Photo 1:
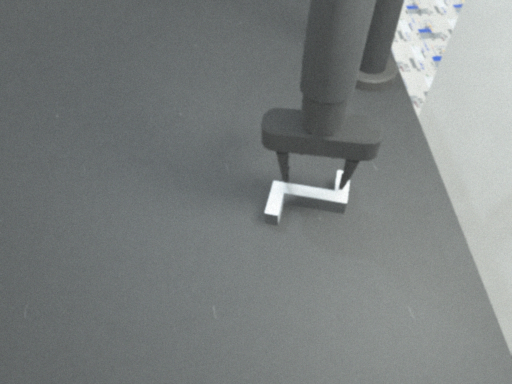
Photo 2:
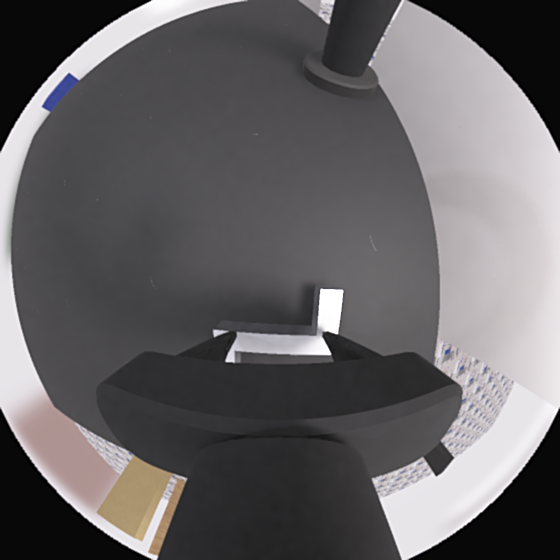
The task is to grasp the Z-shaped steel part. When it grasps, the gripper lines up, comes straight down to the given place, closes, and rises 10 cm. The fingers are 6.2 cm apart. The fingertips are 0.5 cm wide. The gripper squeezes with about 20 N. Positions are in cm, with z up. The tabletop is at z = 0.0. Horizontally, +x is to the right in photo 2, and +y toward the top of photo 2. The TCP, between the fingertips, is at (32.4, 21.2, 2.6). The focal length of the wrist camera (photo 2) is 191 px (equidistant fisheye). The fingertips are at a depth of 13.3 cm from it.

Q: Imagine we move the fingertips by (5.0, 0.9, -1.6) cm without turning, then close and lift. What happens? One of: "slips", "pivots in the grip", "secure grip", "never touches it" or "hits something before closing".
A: secure grip

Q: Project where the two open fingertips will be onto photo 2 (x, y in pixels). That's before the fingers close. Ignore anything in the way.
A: (303, 316) and (373, 313)

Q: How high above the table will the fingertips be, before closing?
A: 1.0 cm
